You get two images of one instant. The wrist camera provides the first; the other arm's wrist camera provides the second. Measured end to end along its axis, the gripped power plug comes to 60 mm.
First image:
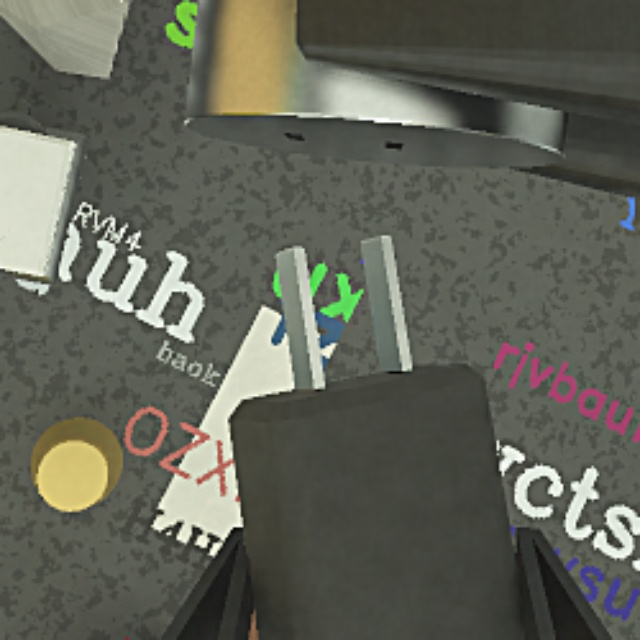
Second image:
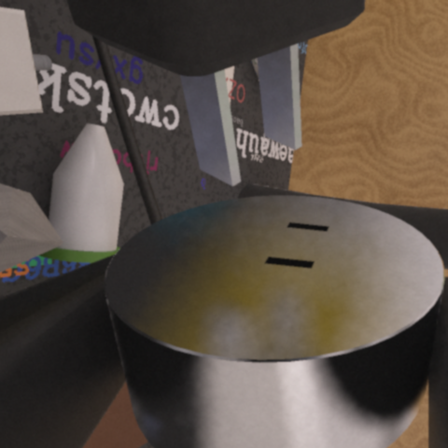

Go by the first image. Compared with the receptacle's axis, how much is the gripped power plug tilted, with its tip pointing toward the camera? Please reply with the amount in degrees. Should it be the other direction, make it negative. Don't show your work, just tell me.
-2.1
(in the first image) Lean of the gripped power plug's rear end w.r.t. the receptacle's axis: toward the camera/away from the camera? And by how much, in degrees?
2.1° toward
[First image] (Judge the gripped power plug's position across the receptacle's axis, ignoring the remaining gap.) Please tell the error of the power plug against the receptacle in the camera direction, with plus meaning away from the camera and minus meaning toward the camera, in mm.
+7 mm
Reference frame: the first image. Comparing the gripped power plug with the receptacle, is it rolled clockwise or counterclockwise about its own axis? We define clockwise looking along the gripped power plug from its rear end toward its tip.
clockwise
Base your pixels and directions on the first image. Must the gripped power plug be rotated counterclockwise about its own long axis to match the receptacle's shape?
yes
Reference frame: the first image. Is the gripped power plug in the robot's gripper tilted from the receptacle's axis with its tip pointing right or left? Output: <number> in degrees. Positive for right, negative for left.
-14.2
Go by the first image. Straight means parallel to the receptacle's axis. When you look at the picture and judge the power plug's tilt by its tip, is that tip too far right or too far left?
The tip is too far left.
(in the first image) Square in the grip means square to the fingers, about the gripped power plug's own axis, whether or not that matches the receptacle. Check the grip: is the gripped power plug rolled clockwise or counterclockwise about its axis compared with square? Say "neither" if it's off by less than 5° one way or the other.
clockwise
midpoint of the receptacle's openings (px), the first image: (344,141)
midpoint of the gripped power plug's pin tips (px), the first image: (333,243)
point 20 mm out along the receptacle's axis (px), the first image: (329,299)
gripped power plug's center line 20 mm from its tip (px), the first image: (356,395)
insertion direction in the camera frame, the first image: [0.09, -0.99, 0.12]
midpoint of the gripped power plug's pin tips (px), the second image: (253,159)
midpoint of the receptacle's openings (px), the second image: (299,243)
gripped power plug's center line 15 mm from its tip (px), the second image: (241,56)
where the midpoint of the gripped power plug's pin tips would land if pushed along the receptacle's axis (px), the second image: (257,237)
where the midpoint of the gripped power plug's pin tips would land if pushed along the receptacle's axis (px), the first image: (342,146)
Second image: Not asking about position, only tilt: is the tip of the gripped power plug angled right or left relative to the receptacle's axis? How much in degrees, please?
2.6° right
